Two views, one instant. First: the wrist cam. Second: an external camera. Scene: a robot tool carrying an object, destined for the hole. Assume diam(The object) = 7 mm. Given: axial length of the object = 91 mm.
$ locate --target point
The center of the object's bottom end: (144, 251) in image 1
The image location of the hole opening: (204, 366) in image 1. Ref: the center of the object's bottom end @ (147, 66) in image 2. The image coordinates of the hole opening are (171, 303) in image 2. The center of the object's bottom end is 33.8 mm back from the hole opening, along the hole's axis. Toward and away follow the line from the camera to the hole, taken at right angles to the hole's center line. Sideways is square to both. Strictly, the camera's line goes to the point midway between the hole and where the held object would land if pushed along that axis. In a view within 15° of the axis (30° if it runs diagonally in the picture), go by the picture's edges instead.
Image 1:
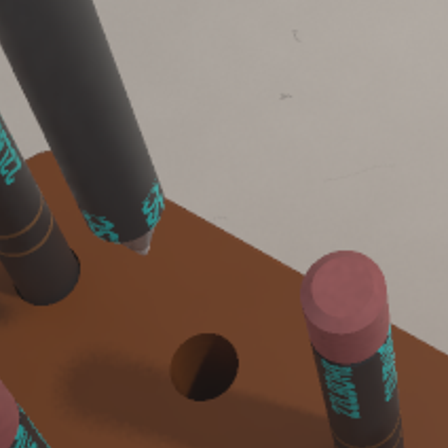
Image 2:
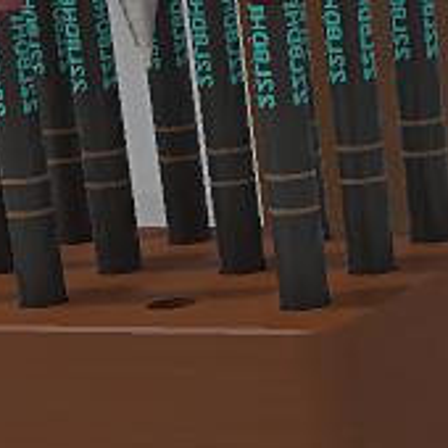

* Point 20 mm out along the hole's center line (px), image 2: (153, 166)
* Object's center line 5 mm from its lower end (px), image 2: (142, 30)
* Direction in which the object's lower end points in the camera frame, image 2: [0.09, 0.93, 0.34]
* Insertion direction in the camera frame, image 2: [0.09, 0.93, 0.34]
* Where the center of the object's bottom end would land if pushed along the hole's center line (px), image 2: (178, 302)
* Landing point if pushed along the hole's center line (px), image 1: (195, 372)
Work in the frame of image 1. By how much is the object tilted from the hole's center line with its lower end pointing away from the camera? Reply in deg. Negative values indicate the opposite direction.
0.0
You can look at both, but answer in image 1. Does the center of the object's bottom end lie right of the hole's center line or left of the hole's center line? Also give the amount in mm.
Left, 1 mm
